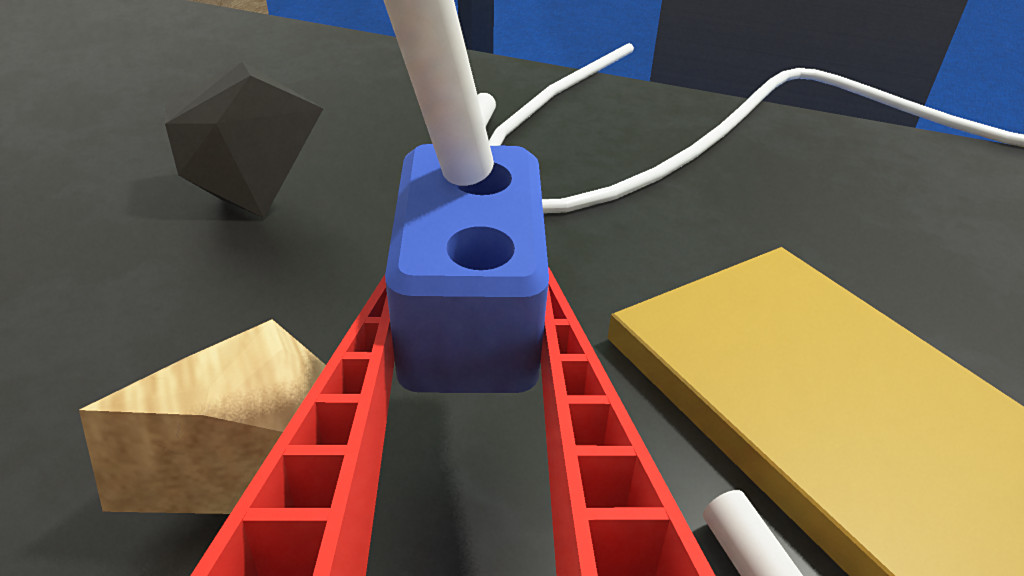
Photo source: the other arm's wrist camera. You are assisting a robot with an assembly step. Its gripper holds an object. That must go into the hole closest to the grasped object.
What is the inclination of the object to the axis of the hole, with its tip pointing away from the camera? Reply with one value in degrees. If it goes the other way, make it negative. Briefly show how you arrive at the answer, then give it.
If it were straight, the object would be seen about 57° from end-on
It's seen about 44° from end-on
Its rear end leans 57 - 44 = 13° toward the camera, so its tip points away from the camera
So: 13

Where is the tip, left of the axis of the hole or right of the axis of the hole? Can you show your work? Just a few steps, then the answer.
Tip at (467, 165), hole at (481, 177)
Gap along the axis ≈ 2.1 mm
Pushed straight in, it lands at (467, 174)
Its miss has a component of 14.0 px left
Scale that way ≈ 4.95 px/mm
Offset = 14.0 / 4.95 = 2.8 mm
So: Left

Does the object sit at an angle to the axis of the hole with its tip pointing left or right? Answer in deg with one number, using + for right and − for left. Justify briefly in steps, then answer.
Tip at (467, 165)
30 mm back along its center line: (431, 41)
If it were straight, that would be at (466, 17)
The difference has a component of 34.7 px left
At about 5.96 px/mm, that's 34.7 / 5.96 = 5.8 mm
Its rear end leans asin(5.8 / 30) = 11° that way, so its tip points right
So: 11

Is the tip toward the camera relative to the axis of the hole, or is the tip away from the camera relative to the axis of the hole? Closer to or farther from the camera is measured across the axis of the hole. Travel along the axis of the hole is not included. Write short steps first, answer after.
Tip at (467, 165), hole at (481, 177)
Gap along the axis ≈ 2.1 mm
Pushed straight in, it lands at (467, 174)
Its miss has a component of 3.1 px away from the camera
Scale that way ≈ 2.82 px/mm
Offset = 3.1 / 2.82 = 1.1 mm
So: Away

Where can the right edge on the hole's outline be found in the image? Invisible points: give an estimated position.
(511, 177)

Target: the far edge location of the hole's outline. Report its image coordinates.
(481, 160)

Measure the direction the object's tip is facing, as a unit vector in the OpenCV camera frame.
[0.15, 0.54, 0.83]
